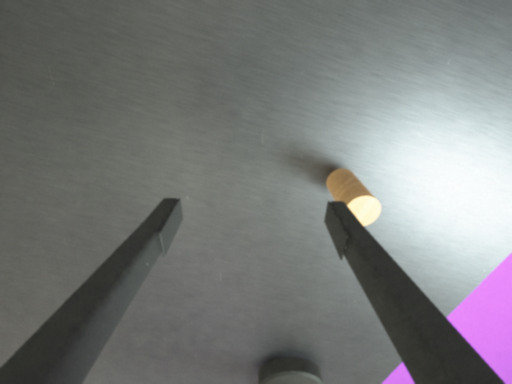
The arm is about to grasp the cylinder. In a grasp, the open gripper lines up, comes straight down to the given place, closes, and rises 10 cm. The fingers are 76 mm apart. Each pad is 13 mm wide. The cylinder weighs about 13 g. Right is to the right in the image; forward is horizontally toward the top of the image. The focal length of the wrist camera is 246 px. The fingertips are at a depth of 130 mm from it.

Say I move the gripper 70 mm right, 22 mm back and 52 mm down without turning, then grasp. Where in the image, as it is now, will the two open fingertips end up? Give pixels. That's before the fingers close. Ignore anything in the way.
[297, 197] and [398, 199]

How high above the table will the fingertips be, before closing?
28 mm

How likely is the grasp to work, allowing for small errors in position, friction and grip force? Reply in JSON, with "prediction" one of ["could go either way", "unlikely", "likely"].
{"prediction": "likely"}

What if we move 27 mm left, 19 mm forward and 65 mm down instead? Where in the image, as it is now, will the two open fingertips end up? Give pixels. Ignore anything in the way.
[164, 139] and [269, 141]

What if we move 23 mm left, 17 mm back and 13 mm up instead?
[135, 250] and [283, 253]

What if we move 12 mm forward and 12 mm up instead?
[171, 199] and [335, 203]

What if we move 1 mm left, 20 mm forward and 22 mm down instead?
[185, 158] and [318, 161]

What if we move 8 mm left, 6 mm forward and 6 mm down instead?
[169, 193] and [310, 196]

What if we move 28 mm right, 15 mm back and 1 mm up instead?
[235, 231] and [372, 234]

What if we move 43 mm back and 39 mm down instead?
[203, 230] and [305, 232]
